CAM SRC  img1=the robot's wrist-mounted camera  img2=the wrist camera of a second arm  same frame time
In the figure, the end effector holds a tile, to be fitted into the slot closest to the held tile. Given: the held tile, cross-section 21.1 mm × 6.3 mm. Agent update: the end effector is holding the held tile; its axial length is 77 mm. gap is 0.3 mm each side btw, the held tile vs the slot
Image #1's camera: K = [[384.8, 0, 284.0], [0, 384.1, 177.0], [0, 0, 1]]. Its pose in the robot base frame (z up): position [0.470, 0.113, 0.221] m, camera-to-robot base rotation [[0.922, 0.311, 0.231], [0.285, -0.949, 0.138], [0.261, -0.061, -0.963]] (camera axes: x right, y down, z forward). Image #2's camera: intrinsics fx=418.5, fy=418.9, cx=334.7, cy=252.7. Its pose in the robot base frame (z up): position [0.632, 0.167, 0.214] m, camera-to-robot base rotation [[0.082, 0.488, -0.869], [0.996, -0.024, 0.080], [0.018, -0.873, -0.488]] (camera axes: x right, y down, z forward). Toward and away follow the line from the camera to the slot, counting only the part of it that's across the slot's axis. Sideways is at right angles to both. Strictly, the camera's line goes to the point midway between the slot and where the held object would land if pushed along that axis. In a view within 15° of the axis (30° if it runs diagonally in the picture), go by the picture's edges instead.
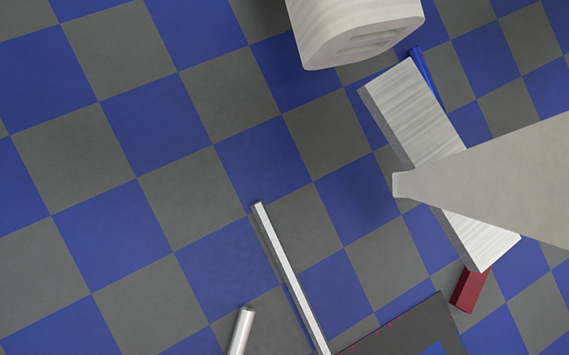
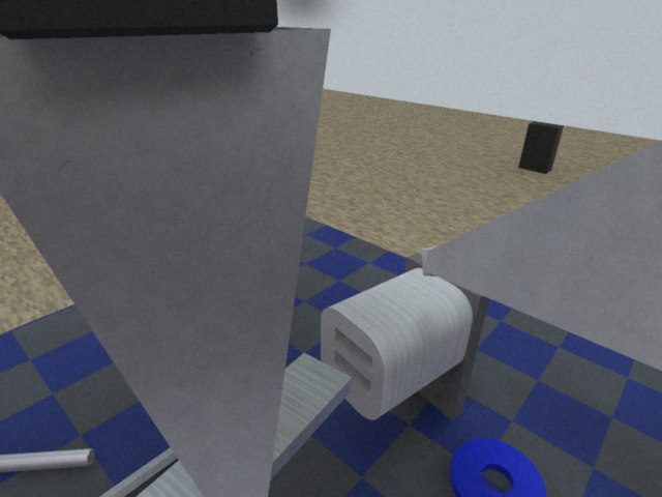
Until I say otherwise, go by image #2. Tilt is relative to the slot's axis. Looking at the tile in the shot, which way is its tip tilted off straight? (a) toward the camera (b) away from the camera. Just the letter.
b
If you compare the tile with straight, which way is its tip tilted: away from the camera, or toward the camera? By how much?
Away from the camera, 13 degrees
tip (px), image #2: x=327, y=371
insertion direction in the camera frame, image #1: [-0.26, -0.96, -0.01]
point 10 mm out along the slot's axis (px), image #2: x=331, y=360
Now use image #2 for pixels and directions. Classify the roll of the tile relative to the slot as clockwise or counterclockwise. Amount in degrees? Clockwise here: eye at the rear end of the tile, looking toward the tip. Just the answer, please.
1 deg counterclockwise
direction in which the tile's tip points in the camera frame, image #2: [0.57, -0.36, 0.74]
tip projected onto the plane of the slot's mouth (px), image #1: x=373, y=38
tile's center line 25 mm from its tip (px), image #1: x=420, y=134
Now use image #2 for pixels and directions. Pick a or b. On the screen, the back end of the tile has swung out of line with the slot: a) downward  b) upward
a
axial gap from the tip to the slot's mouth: 12.5 mm
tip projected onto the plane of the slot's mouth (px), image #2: x=353, y=356
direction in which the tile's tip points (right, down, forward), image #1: [-0.54, -0.84, -0.05]
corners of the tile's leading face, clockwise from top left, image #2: x=304, y=352, x=352, y=377, x=351, y=390, x=304, y=365
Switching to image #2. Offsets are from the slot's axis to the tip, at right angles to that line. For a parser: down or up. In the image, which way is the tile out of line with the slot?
down
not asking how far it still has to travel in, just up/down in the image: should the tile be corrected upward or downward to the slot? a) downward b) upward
b
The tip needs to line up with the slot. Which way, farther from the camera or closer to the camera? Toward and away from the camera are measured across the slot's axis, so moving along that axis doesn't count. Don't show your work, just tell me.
closer
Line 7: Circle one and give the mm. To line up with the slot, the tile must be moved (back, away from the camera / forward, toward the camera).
Forward, toward the camera, 1.9 mm
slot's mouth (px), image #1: x=376, y=35
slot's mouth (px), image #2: x=352, y=348
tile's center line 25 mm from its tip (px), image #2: x=281, y=415
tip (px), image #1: x=383, y=73
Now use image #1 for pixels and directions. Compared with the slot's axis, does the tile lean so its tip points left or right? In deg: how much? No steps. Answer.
16 deg left
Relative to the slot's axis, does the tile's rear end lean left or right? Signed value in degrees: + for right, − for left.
+16
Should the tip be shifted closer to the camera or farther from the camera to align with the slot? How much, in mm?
3.1 mm closer
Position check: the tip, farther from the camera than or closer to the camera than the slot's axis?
farther
